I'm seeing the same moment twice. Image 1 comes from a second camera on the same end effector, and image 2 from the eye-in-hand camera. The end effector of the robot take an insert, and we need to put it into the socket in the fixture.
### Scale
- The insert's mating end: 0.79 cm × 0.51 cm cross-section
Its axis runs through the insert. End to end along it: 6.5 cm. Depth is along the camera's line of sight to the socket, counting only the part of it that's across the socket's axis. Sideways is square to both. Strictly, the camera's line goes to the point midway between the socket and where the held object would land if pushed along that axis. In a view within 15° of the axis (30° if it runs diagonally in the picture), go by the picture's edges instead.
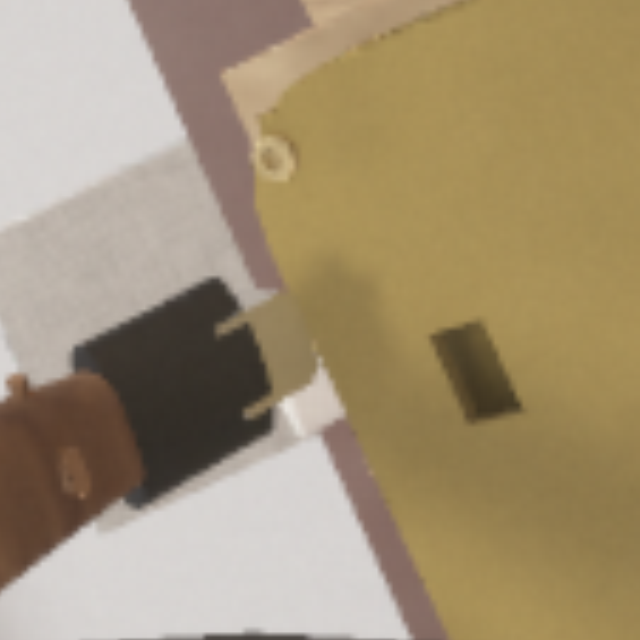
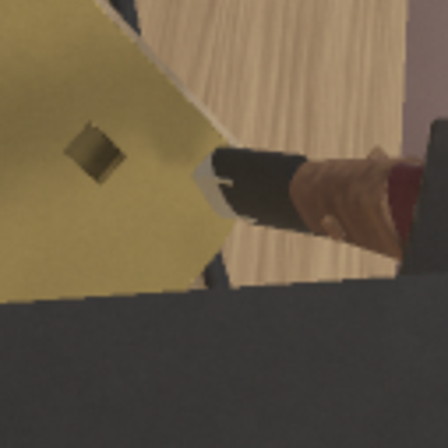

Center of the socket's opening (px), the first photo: [475, 373]
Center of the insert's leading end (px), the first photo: [291, 328]
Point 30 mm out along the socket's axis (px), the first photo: [263, 530]
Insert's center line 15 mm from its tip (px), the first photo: [144, 408]
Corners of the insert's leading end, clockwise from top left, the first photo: [262, 290], [295, 292], [319, 366], [286, 362]
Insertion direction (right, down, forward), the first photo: [0.69, -0.39, 0.61]
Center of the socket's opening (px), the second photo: [95, 153]
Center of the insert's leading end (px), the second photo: [210, 181]
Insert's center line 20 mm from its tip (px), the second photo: [321, 197]
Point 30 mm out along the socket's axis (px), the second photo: [216, 232]
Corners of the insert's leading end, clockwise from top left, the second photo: [208, 153], [229, 187], [212, 209], [190, 175]
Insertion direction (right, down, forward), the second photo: [-0.65, -0.29, 0.70]
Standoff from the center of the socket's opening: 10.1 mm
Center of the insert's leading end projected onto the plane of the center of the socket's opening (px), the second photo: [171, 158]
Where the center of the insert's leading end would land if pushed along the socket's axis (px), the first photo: [359, 283]
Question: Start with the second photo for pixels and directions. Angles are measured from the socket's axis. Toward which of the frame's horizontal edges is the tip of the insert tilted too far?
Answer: Toward the bottom edge
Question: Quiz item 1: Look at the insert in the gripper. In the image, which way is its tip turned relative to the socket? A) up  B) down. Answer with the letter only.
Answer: B
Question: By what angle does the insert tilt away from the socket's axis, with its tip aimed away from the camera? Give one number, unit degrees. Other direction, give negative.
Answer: -3
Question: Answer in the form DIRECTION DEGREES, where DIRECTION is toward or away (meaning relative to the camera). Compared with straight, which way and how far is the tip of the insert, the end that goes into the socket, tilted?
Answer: toward 3
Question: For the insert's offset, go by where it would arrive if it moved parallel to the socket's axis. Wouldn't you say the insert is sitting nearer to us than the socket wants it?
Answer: No
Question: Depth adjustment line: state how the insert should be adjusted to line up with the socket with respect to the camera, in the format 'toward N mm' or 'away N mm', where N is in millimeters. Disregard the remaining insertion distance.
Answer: toward 10.8 mm
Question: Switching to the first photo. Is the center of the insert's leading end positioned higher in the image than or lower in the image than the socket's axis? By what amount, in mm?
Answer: 11.3 mm higher
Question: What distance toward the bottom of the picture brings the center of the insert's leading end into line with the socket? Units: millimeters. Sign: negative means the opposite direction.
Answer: 11.3
